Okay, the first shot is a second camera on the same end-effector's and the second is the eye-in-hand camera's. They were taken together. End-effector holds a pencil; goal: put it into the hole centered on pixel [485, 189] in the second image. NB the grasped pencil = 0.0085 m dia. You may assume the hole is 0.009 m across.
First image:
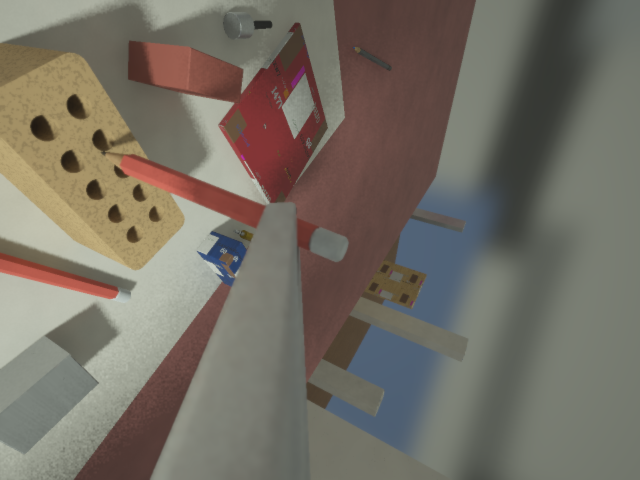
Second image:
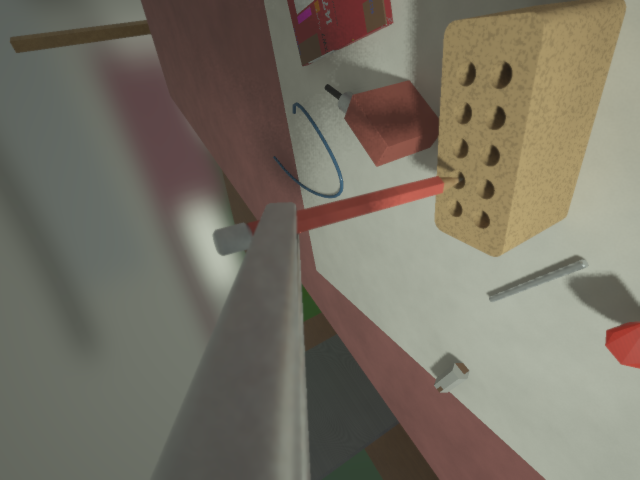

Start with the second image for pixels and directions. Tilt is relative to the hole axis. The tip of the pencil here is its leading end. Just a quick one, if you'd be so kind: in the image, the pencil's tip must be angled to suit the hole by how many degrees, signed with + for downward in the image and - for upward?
-6°

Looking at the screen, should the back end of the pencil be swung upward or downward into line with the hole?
downward

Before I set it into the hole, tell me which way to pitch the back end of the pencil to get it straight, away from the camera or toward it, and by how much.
Away from the camera by 4°

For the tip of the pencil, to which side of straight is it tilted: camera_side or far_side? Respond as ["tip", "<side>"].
["tip", "far_side"]

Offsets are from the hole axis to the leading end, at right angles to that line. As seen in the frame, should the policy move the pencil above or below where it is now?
Below

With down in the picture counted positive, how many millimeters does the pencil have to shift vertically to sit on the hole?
8 mm

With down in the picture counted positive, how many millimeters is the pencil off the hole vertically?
-8 mm

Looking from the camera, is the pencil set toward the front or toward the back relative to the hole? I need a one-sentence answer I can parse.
It is set toward the back.

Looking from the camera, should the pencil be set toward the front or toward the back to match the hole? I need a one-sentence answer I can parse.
It should be set toward the front.
